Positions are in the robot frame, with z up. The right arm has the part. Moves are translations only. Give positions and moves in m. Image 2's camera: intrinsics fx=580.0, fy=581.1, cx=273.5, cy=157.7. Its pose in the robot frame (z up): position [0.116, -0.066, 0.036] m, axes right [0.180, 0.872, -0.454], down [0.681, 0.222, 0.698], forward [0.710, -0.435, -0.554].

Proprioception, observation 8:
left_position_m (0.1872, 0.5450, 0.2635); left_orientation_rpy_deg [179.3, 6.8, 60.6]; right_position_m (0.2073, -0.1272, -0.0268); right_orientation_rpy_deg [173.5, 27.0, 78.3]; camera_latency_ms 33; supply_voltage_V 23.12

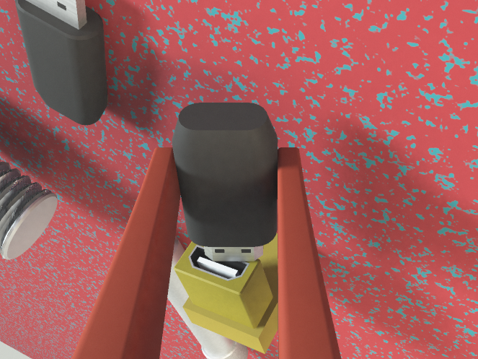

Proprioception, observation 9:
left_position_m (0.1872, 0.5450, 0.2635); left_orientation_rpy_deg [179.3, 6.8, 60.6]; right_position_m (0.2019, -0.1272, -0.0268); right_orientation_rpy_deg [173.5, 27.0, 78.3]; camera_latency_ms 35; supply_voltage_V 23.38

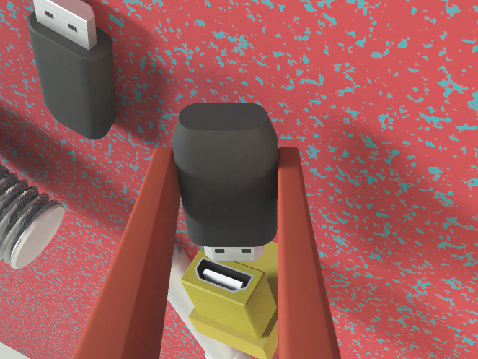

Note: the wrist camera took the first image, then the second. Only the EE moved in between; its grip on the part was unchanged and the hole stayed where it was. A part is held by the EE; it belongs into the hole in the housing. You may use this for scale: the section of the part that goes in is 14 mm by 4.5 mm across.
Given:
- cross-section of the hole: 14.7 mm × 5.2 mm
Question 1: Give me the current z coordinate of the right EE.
-0.0268 m
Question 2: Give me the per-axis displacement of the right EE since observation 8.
(-0.0054, 0.0000, 0.0000)
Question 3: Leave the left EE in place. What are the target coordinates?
(0.1872, 0.5450, 0.2635)
